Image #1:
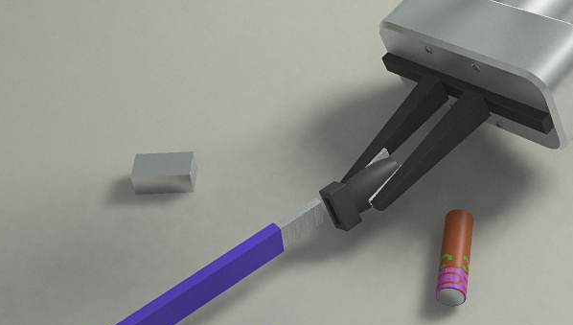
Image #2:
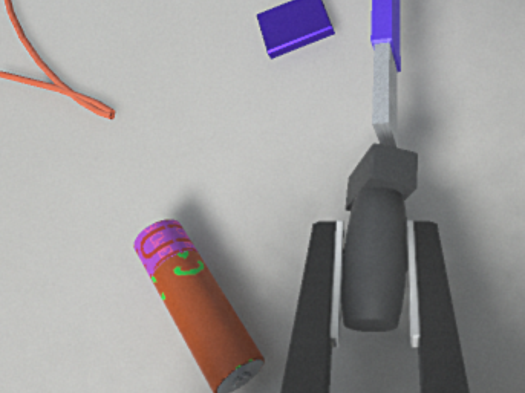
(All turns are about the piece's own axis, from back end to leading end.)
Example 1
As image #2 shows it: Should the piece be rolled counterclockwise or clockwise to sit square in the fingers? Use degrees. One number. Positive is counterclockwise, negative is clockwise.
19

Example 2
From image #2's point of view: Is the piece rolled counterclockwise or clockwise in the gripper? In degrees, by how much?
Clockwise, 19 degrees

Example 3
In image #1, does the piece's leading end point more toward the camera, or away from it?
Toward
